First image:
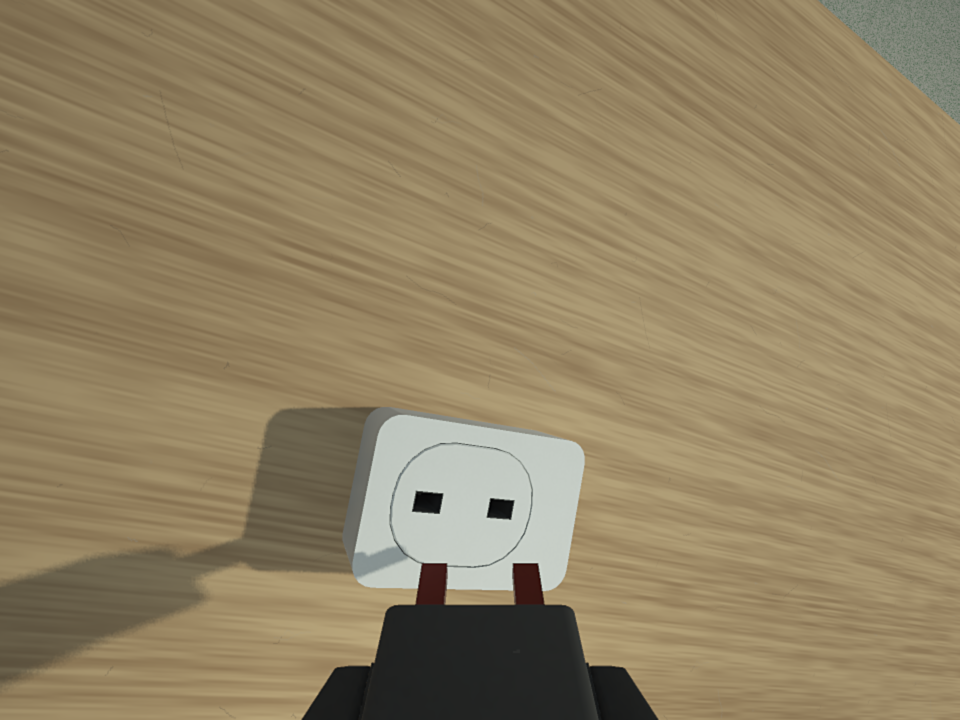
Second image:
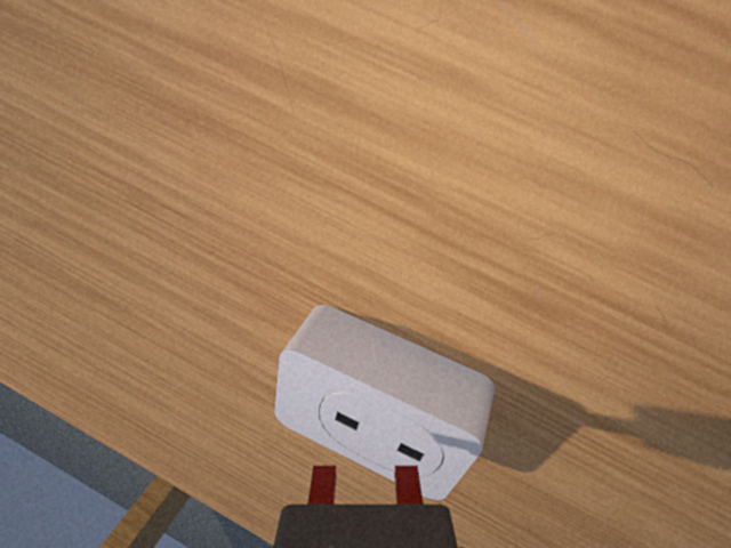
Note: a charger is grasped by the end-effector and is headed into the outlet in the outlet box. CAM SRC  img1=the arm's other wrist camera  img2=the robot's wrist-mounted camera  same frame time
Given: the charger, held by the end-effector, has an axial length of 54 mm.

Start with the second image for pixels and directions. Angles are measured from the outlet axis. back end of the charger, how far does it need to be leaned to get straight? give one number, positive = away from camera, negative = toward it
+24°
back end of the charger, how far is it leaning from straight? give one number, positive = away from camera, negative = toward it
-24°
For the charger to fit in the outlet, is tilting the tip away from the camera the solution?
No
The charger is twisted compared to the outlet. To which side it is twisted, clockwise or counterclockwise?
Counterclockwise
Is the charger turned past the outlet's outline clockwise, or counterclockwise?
counterclockwise
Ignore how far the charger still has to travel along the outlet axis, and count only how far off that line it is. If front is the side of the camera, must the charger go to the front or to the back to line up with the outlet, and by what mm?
To the back, 10.5 mm.
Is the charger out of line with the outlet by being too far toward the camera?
Yes
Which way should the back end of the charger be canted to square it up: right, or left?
It should be canted left.
